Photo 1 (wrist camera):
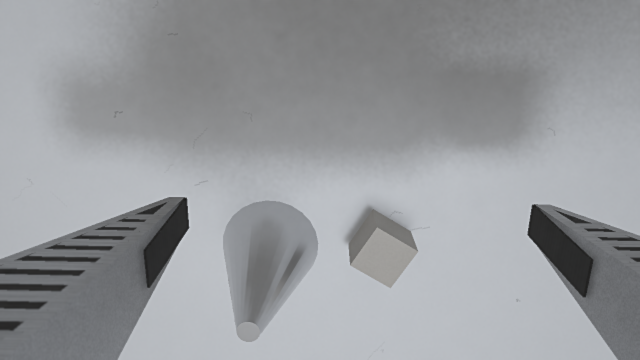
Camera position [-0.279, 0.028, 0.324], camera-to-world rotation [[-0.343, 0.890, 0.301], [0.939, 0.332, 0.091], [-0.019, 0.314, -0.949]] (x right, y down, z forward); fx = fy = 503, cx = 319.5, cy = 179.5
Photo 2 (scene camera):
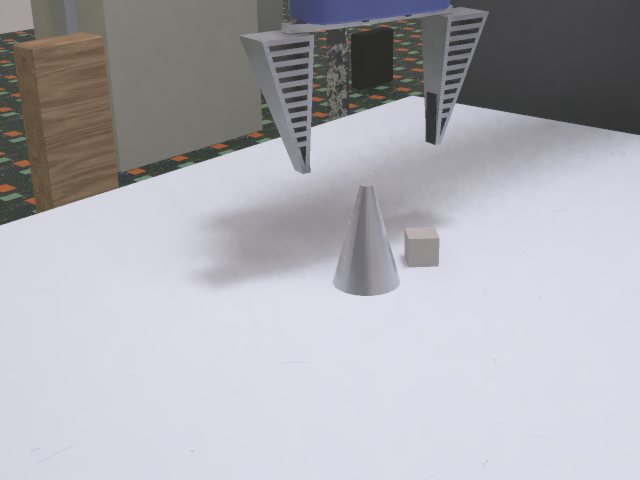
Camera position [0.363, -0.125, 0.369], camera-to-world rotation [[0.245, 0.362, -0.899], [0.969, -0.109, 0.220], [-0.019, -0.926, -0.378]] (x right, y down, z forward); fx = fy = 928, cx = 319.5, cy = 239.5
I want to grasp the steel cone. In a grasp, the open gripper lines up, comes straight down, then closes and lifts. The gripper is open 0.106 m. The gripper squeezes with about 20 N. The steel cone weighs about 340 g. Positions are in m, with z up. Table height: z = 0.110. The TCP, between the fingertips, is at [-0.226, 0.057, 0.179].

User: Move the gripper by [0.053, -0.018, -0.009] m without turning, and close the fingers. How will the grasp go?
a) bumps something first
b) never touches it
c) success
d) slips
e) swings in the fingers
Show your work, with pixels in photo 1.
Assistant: Open fingertips: [108, 316] and [404, 323]
Their height above the table: 0.060 m
Way in: clear.
The fingers overlap it by 0.008 m from their tips.
Width at the pads: 0.012 m
Once gripped, the pads press on it about 15° from head-on.
Weight: about 340 g
Center of mass: [265, 266], 0.000 m horizontally from the middle of where it's gripped
The pads can hold that.
Answer: c
